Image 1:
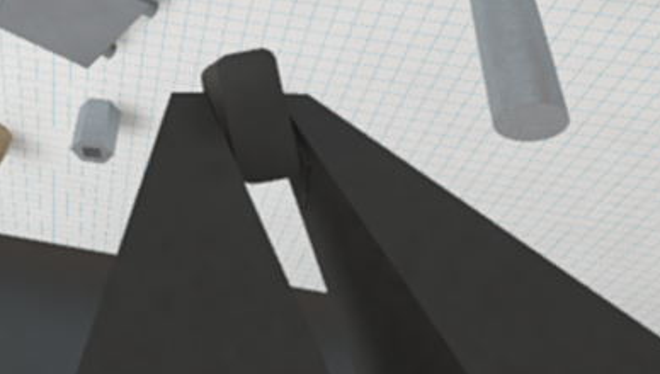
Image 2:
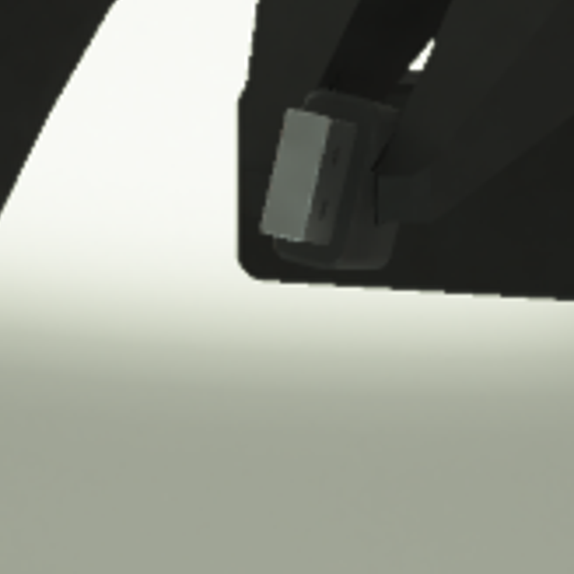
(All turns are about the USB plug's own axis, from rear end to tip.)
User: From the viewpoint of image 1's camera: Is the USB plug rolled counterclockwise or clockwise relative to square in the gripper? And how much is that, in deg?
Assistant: Counterclockwise, 11°

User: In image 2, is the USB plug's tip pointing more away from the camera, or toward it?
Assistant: Toward

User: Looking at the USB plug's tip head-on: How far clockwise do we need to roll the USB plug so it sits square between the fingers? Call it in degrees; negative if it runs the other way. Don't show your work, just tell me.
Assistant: -11

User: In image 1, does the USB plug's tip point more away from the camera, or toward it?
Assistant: Away

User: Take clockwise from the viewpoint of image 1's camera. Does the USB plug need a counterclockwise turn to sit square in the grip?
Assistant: No

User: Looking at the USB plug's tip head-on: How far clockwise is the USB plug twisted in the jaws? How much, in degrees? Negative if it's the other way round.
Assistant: 11
